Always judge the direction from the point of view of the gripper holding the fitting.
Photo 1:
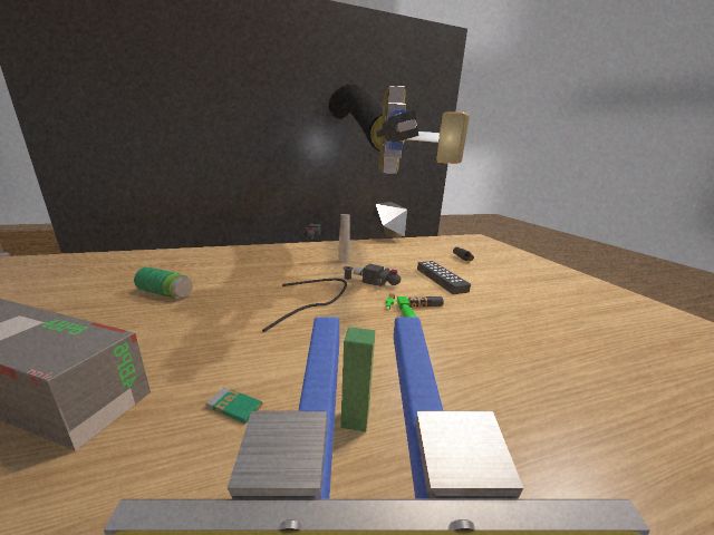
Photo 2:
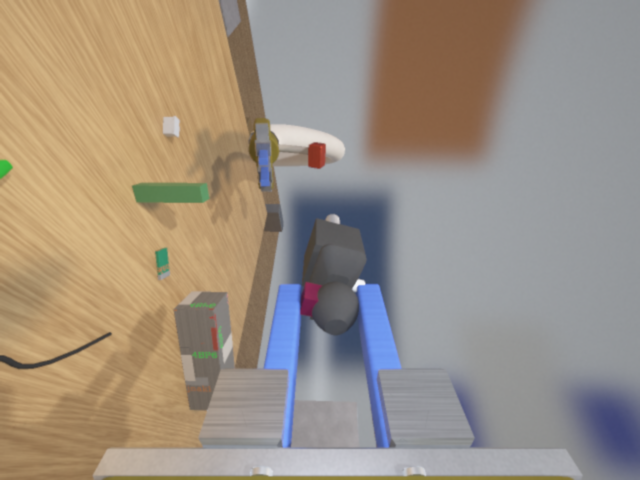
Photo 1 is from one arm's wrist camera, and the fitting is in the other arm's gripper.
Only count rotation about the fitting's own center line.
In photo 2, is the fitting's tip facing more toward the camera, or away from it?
Away
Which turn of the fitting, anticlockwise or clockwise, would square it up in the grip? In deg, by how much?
16° anticlockwise
